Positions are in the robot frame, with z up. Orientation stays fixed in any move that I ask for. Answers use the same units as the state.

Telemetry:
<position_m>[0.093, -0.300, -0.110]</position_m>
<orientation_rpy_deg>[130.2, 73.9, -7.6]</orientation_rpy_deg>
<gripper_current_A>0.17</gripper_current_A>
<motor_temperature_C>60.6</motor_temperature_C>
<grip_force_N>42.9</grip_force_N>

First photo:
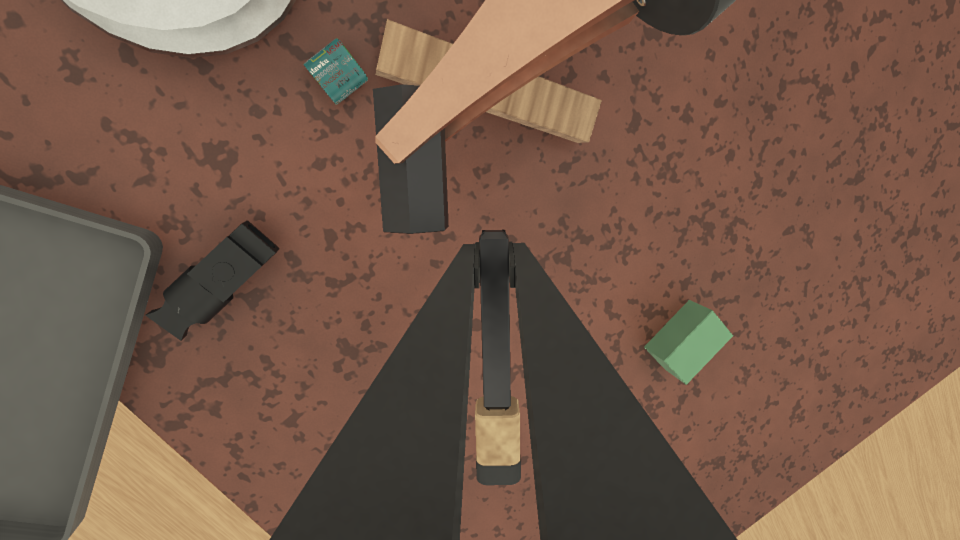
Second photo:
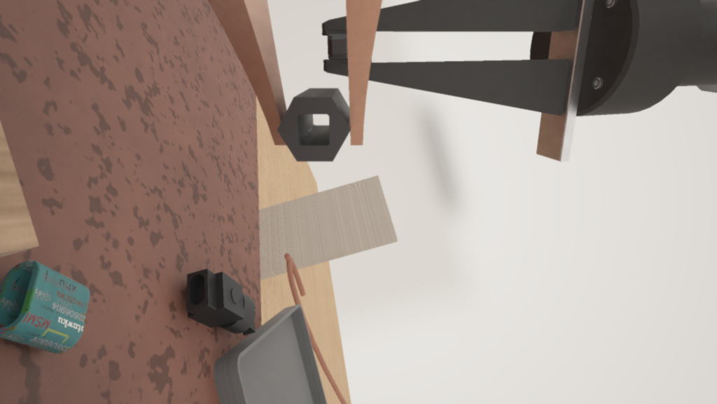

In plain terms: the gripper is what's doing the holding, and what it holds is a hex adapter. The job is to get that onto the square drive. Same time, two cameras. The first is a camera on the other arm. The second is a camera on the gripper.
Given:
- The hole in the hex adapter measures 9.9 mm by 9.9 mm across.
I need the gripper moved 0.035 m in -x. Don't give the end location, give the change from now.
[-0.035, 0.000, 0.000]
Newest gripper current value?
0.17 A
